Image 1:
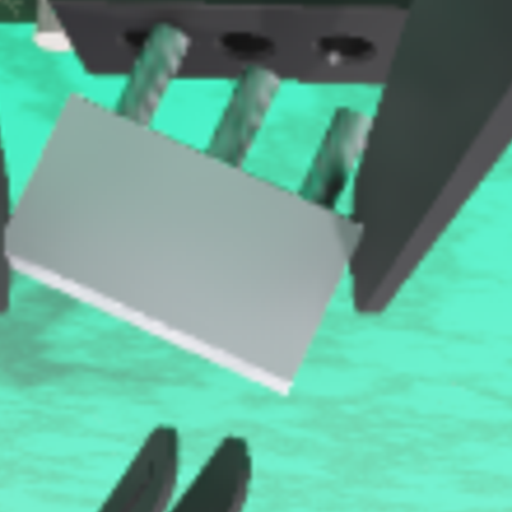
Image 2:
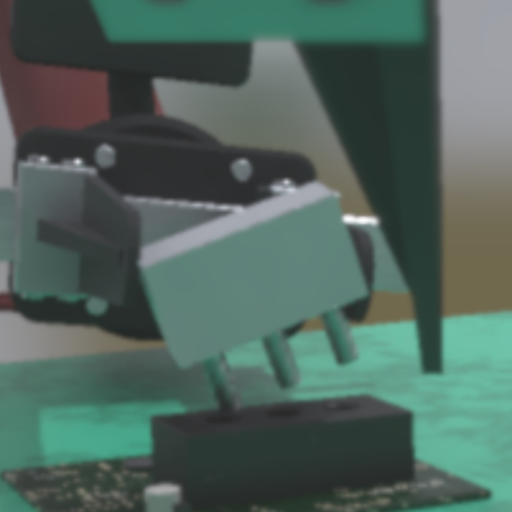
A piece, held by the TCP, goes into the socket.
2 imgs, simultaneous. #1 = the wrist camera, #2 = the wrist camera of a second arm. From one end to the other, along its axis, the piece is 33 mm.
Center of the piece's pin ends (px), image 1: (263, 74)
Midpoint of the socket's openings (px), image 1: (245, 47)
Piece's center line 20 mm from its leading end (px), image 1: (190, 226)
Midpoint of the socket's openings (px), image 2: (282, 412)
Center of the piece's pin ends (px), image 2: (290, 383)
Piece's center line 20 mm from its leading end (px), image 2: (255, 287)
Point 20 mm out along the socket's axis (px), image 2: (278, 306)
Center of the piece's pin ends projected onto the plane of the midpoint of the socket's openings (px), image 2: (291, 408)
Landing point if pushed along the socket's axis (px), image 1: (267, 36)

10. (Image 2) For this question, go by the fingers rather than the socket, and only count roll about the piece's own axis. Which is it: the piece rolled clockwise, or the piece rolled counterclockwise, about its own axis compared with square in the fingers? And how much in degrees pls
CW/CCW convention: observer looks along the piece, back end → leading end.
3° counterclockwise

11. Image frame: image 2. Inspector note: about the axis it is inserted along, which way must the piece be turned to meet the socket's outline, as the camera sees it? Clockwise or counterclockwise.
counterclockwise

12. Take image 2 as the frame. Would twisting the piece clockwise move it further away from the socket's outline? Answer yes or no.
Yes

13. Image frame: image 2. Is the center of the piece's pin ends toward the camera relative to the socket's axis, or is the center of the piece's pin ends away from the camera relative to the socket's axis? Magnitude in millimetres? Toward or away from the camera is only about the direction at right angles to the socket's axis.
3.9 mm away

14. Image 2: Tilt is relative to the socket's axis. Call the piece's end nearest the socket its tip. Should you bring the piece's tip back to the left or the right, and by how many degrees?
The left, 17°

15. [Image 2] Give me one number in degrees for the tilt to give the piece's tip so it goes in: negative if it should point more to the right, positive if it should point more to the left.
+17°

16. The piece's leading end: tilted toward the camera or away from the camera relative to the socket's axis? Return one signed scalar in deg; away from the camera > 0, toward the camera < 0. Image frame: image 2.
11

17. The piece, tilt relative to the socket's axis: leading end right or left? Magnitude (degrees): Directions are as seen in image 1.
19° right

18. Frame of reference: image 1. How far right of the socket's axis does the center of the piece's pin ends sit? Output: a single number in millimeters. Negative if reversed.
2.5

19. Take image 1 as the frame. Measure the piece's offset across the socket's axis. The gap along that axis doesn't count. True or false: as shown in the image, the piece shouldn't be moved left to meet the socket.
False
